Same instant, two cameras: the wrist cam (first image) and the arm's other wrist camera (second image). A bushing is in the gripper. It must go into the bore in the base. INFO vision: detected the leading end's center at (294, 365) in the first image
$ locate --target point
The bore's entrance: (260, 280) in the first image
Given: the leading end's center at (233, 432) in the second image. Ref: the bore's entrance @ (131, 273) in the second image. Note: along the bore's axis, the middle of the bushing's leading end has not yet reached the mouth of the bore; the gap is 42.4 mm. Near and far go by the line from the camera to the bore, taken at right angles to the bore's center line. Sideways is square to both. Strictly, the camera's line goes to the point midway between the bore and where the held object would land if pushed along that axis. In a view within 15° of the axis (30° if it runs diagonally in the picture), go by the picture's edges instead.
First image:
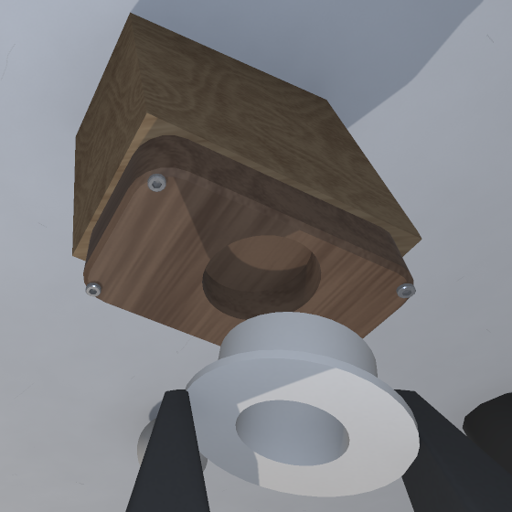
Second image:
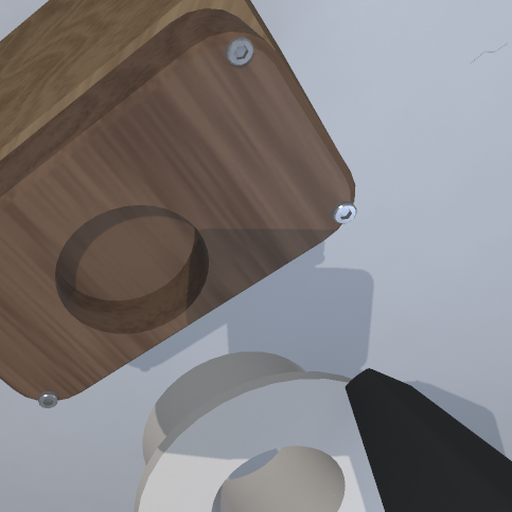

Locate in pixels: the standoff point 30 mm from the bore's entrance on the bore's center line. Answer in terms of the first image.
(274, 359)
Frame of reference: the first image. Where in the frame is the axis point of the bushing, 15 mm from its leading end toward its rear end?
(291, 422)
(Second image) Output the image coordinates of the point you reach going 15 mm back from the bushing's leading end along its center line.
(270, 489)
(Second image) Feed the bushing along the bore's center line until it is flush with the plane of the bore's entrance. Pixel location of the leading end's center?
(180, 293)
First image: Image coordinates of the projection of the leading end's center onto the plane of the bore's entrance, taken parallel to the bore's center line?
(269, 246)
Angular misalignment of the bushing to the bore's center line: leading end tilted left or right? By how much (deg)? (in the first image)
Right, 11°
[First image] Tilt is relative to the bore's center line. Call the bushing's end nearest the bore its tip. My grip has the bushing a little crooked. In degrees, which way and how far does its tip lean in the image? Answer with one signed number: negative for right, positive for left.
-11°
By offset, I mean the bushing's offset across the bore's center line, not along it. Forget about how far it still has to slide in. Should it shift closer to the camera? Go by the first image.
No
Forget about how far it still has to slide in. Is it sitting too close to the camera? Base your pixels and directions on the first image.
Yes
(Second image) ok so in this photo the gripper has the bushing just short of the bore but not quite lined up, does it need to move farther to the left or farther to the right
farther to the left
